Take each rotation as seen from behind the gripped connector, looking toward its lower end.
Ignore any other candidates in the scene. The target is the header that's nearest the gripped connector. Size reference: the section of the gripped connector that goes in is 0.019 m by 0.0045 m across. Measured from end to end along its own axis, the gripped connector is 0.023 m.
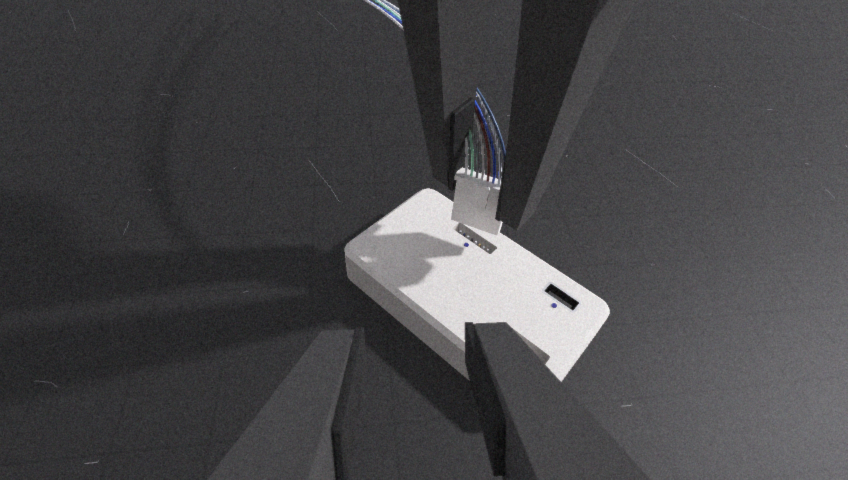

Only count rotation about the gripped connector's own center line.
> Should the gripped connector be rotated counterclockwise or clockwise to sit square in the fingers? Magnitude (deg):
Clockwise, 19°

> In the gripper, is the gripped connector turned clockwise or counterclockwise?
Counterclockwise
